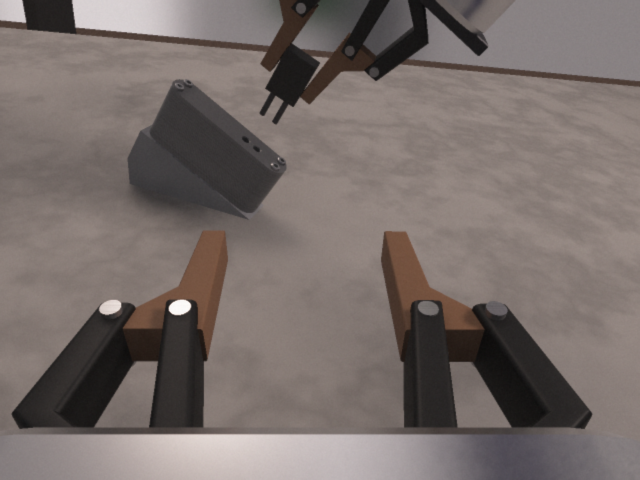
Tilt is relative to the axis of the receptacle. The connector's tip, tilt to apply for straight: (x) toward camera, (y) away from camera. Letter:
x

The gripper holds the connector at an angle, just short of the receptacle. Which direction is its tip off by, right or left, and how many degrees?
Right, 3 degrees

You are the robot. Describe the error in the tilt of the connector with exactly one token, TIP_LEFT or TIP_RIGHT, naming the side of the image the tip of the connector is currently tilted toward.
TIP_RIGHT

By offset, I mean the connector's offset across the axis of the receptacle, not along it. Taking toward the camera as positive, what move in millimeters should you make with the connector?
-4 mm

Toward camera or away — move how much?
4 mm away from the camera.

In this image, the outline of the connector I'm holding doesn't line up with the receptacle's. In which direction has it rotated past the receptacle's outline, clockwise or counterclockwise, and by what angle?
Counterclockwise, 9°.

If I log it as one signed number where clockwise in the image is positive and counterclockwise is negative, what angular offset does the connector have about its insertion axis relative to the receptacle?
-9°

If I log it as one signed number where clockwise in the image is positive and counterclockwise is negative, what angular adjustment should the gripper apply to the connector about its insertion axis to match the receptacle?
9°
